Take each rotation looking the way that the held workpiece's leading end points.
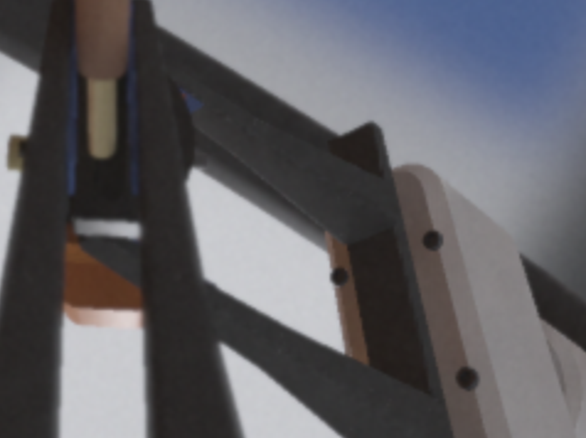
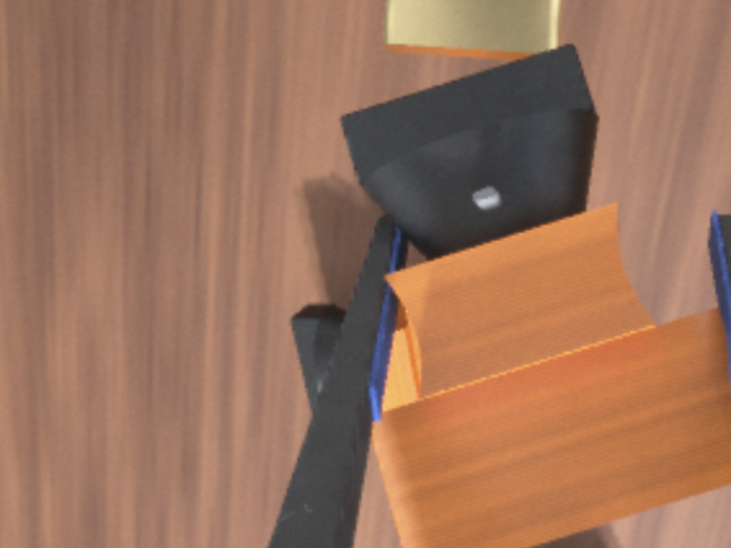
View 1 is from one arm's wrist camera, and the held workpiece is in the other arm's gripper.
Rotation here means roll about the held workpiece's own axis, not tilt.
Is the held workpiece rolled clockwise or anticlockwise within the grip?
anticlockwise
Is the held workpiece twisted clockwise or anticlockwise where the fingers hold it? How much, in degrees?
anticlockwise, 4 degrees
